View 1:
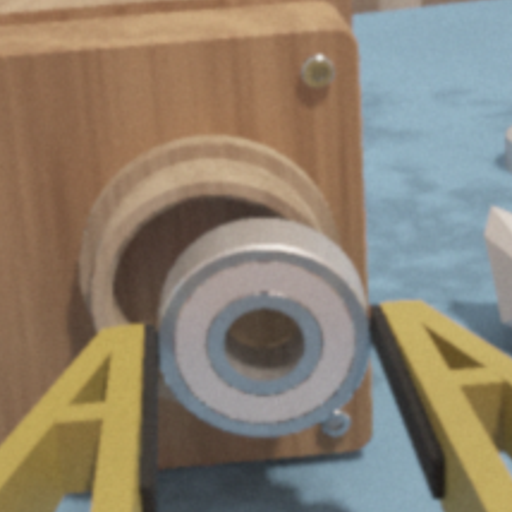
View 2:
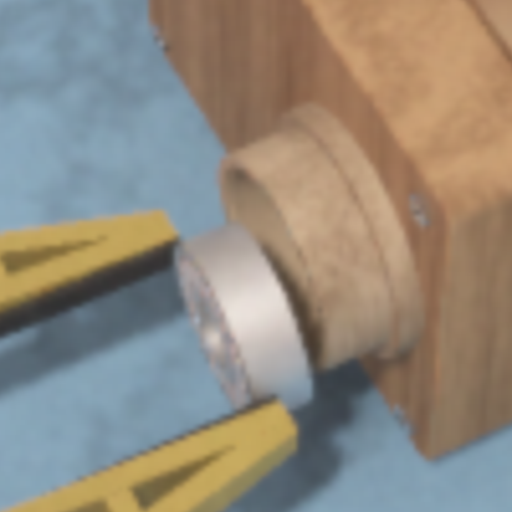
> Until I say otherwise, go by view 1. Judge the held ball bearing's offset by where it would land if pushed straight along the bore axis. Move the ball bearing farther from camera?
No
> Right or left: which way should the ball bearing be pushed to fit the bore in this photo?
It should be pushed to the left.
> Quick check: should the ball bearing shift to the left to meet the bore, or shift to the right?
It should shift to the left.
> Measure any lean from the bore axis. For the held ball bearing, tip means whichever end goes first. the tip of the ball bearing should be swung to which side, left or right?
left
